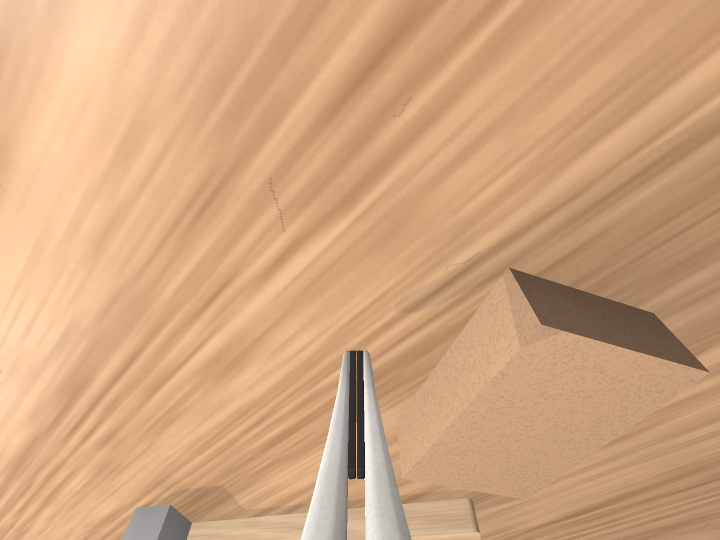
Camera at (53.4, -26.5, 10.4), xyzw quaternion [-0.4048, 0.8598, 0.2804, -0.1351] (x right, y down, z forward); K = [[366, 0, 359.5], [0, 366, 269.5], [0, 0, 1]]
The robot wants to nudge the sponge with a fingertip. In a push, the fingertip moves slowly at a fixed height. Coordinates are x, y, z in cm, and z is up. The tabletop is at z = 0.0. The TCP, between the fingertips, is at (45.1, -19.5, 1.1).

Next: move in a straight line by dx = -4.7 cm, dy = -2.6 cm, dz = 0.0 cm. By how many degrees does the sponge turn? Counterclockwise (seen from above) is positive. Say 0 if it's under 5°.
0

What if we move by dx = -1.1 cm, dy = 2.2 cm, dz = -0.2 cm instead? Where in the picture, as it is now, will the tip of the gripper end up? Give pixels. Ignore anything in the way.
(332, 387)

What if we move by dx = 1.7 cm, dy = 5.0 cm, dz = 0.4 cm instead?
(232, 395)

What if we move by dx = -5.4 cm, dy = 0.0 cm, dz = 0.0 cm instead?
(434, 417)
